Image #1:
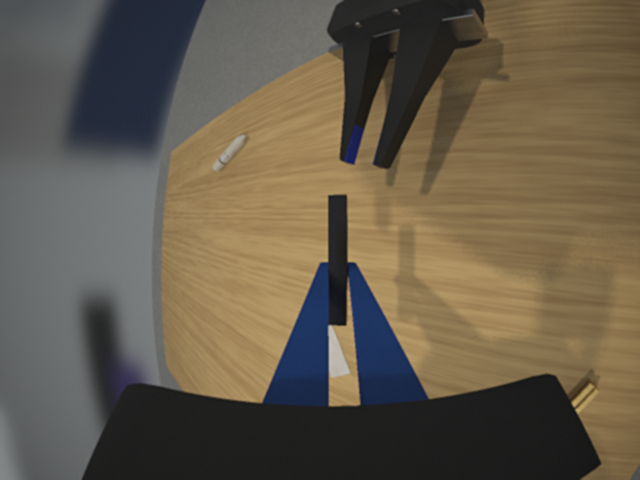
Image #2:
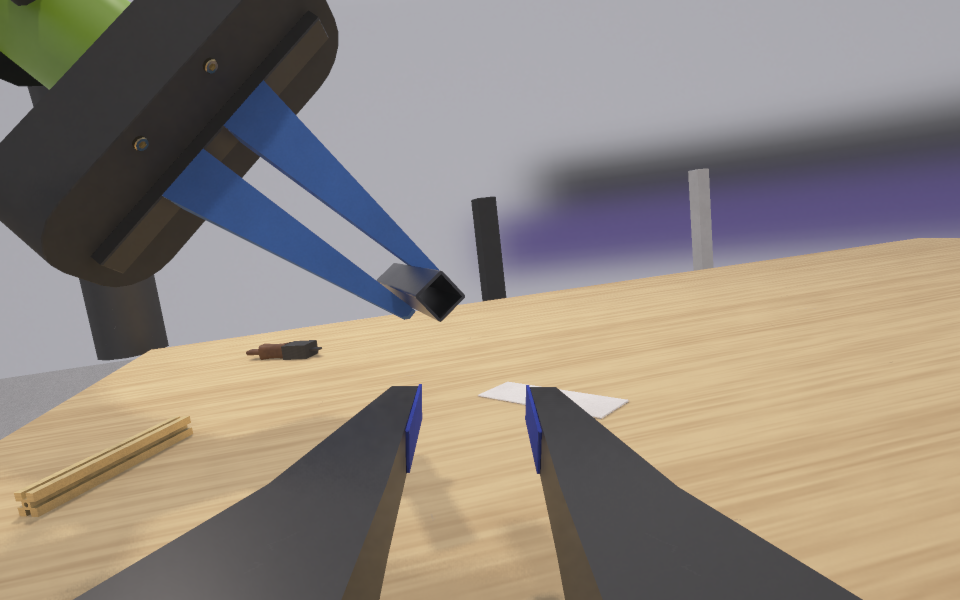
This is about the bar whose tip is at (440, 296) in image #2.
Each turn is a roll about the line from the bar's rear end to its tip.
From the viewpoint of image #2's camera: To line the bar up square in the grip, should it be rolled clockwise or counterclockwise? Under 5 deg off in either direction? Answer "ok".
Counterclockwise
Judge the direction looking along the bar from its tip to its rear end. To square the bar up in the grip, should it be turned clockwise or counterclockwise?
Counterclockwise
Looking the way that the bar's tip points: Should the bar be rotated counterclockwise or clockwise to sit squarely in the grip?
Clockwise
